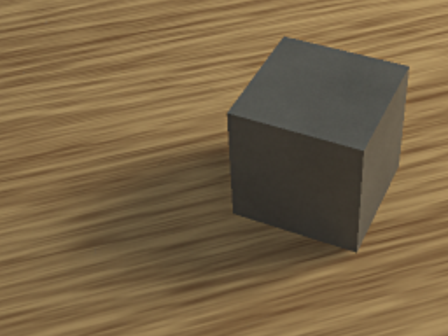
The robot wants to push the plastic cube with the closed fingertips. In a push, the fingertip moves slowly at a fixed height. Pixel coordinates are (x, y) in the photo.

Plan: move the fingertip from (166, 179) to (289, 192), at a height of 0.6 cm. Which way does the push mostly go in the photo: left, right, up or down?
right

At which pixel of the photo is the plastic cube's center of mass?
(319, 141)

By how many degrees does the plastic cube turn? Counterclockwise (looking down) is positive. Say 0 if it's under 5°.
33
